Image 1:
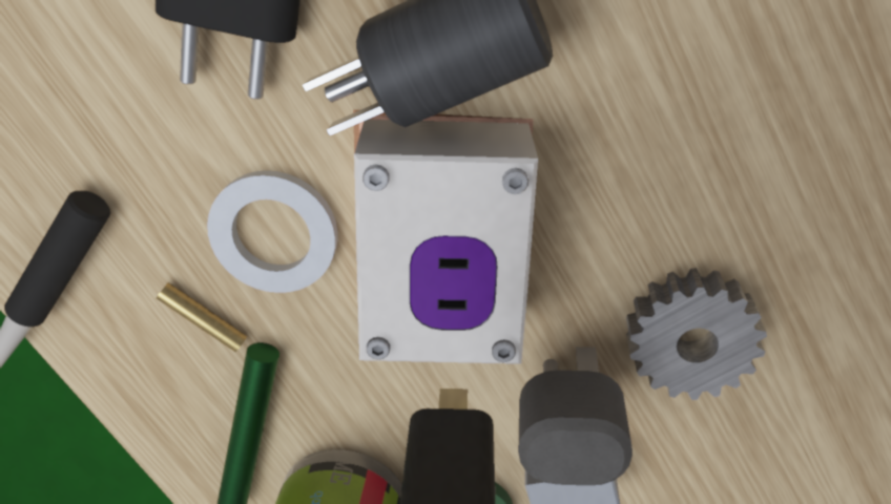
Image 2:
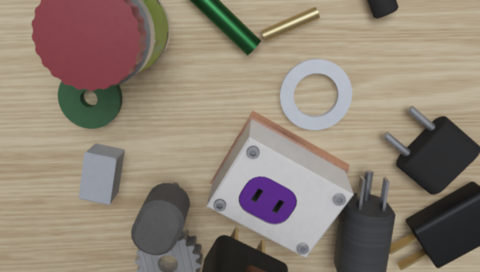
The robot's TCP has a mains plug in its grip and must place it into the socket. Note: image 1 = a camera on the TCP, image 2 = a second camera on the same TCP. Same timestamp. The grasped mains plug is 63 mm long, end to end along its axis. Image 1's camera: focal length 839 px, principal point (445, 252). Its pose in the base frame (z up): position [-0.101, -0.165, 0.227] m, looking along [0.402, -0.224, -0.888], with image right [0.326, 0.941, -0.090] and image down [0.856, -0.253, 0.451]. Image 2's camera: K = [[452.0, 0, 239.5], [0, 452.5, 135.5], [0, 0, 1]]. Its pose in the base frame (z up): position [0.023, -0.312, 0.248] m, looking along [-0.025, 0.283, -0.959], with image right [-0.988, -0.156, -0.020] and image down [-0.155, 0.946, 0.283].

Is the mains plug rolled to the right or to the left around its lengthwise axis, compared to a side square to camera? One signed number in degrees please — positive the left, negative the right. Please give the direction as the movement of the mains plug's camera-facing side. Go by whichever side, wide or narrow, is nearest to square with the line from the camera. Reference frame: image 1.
1.8
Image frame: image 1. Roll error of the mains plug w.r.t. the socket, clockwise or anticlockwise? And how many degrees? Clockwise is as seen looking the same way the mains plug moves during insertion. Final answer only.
1.5° anticlockwise
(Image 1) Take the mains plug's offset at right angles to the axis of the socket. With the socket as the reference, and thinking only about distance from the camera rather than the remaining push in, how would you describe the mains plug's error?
Further from the camera than the target
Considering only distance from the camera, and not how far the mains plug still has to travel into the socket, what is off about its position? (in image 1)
It is too far from the camera
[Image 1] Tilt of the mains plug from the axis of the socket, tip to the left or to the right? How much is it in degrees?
2.0° right
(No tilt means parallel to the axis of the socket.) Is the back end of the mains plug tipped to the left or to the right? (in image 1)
left
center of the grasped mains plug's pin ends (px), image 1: (453, 413)
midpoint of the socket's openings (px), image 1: (452, 284)
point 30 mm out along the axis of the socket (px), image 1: (453, 346)
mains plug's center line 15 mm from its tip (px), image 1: (451, 456)
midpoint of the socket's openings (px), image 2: (267, 200)
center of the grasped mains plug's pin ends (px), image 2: (247, 239)
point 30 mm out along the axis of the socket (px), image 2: (267, 232)
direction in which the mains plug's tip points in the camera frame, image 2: [0.04, -0.33, 0.94]
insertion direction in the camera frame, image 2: [0.06, -0.36, 0.93]
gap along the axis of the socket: 42.6 mm
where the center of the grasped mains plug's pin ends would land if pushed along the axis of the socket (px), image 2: (251, 192)
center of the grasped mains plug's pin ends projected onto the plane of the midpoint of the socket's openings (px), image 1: (452, 316)
